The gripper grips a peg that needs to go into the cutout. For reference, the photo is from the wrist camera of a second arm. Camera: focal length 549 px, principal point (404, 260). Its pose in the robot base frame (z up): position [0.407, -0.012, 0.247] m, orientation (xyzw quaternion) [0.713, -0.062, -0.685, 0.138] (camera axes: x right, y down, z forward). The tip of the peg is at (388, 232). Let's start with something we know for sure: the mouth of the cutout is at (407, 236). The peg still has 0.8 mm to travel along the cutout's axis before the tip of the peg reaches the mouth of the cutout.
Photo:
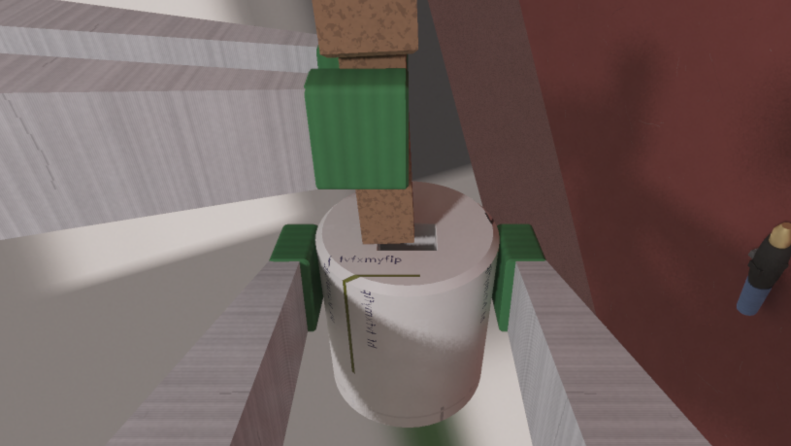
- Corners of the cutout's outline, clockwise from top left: (379, 223), (435, 223), (437, 249), (377, 249)
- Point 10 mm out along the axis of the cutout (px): (407, 199)
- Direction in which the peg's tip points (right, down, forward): [0.05, 0.75, 0.66]
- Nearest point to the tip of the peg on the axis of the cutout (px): (407, 233)
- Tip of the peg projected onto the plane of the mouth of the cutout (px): (389, 234)
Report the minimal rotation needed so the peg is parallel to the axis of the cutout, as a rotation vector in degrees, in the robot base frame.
[-2, 2, 0]
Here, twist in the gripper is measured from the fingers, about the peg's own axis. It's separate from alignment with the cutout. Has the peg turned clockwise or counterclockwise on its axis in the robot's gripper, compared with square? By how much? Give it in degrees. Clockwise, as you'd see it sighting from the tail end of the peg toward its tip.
0.0°
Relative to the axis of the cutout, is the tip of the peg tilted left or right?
Right
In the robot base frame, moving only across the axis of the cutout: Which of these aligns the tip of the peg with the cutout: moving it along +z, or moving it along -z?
-z
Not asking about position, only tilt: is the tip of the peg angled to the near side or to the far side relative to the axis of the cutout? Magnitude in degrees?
Far side, 0.7°
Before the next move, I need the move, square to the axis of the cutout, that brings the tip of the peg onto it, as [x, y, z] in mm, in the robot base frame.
[0.6, -1.4, -3.9]
